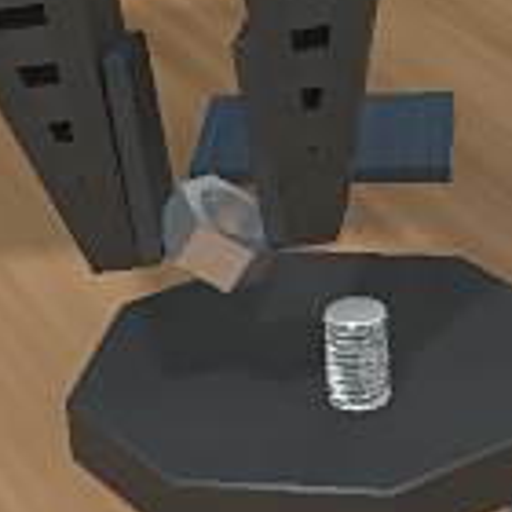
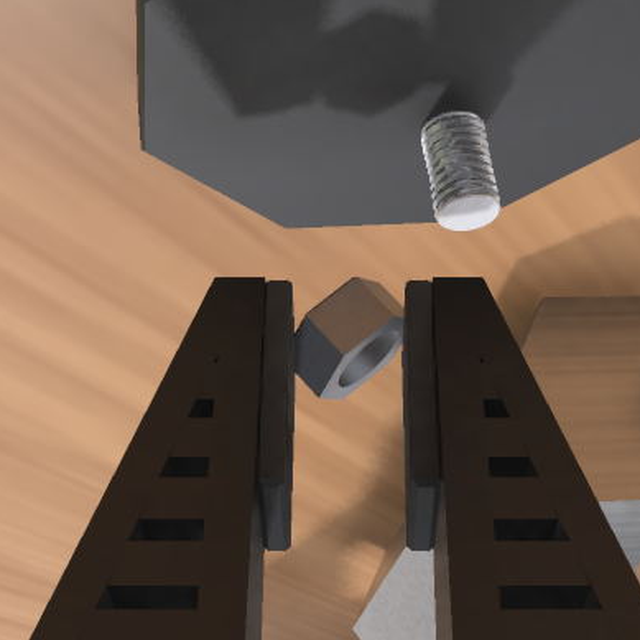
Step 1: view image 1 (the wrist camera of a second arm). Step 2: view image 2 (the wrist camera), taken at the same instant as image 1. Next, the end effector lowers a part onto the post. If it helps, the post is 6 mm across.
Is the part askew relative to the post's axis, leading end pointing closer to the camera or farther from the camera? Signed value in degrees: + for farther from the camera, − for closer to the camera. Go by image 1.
+8
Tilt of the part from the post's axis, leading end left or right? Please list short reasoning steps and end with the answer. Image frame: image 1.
Leading end at (205, 254)
10 mm back along its center line: (260, 172)
If it were straight, that would be at (197, 154)
The difference has a component of 61.4 px right
At about 11.21 px/mm, that's 61.4 / 11.21 = 5.5 mm
Its rear end leans asin(5.5 / 10) = 33° that way, so its leading end points left
=> left
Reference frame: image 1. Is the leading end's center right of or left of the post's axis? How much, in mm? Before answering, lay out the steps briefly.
Leading end at (205, 254), post at (355, 310)
Gap along the axis ≈ 7.4 mm
Pushed straight on, it lands at (210, 325)
Its miss has a component of 145.3 px left
Scale that way ≈ 10.79 px/mm
Offset = 145.3 / 10.79 = 13.5 mm
=> left, 13.5 mm
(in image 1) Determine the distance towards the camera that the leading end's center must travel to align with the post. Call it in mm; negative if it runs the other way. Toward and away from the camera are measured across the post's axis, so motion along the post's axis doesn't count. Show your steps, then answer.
Image 1: leading end at (205, 254), post at (355, 310)
Image 2: leading end at (329, 317), post at (468, 214)
Let g be the gap along the axis, d the offset away from image 1's camera, and s the offset to the right in image 1
s ≈ -13.5 mm
In image 1 it looks 5.8 mm out along the axis: 0.89 g + 0.46 d + 0.02 s = 5.8
In image 2 it looks 6.4 mm out along the axis: 0.85 g - 0.52 d + 0.04 s = 6.4
Solving: g = 7.4 mm, d = -1.2 mm
=> -1.2
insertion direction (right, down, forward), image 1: [0.02, 0.92, 0.40]
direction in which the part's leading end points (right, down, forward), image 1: [-0.54, 0.75, 0.37]
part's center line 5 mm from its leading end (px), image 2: (367, 358)
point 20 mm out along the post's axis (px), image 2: (509, 421)
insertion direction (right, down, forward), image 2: [-0.12, -0.87, 0.48]
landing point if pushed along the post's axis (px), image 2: (319, 245)
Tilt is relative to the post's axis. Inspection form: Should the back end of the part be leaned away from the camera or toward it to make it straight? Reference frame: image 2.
The back end should be leaned 8° toward the camera.
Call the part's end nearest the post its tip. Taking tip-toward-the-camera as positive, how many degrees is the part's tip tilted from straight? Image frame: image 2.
8 degrees
